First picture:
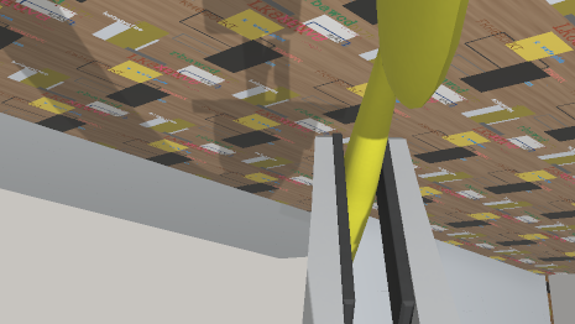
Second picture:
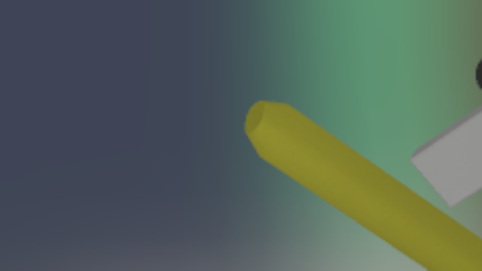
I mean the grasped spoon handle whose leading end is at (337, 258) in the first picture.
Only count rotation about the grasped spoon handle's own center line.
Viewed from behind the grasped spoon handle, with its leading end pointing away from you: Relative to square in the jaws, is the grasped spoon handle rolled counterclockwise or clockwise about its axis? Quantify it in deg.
Counterclockwise, 2.9°
